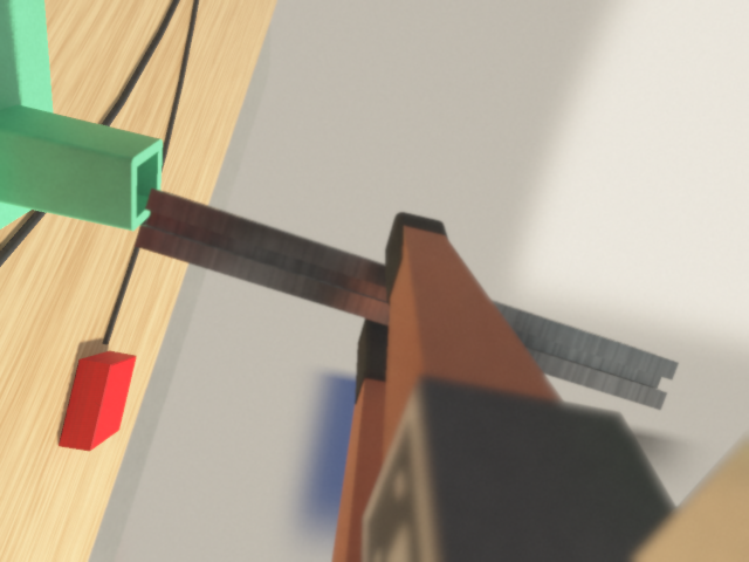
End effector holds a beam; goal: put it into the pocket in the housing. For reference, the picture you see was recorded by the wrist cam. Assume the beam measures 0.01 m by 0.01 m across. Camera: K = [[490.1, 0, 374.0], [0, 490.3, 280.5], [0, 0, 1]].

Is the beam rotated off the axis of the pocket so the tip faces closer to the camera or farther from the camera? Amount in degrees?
closer, 1°
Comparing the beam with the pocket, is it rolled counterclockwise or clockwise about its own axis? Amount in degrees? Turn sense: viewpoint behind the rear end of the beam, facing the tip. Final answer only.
clockwise, 25°
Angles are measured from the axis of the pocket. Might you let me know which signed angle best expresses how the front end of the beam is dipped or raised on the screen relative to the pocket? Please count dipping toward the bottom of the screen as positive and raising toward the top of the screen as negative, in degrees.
-6°
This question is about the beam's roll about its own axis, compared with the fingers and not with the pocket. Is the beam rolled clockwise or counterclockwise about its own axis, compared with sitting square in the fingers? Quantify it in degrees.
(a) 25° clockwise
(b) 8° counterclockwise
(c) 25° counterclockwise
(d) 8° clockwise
a
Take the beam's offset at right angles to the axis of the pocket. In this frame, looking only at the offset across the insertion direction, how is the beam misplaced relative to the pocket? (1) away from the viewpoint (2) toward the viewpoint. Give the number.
2
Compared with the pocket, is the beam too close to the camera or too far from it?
Too close
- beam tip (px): (152, 217)
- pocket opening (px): (147, 184)
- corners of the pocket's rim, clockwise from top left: (136, 167), (158, 151), (156, 198), (136, 218)
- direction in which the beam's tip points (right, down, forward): [-0.94, -0.31, -0.15]
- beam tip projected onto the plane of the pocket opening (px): (116, 209)
